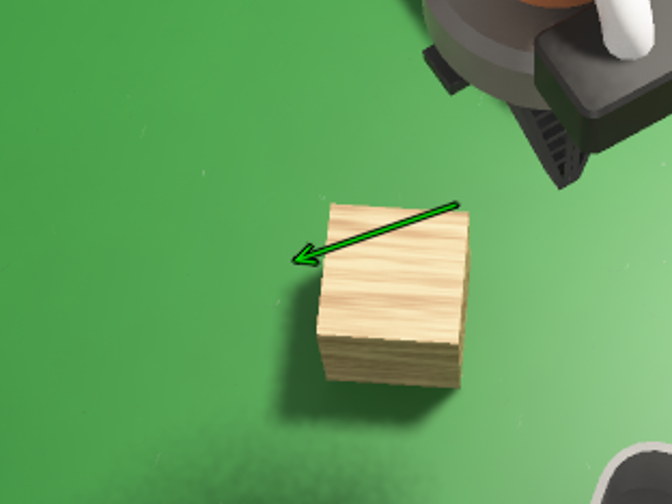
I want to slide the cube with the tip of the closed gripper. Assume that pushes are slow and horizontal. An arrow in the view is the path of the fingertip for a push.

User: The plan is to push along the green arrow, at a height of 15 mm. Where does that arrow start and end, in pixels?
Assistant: From [455, 205] to [296, 260]

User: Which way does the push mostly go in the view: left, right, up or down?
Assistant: left

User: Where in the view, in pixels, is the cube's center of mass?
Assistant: [396, 297]

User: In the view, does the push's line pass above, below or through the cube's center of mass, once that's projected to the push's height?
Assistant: Above it

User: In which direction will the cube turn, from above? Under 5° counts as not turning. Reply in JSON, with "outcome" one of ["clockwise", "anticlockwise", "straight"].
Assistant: {"outcome": "anticlockwise"}
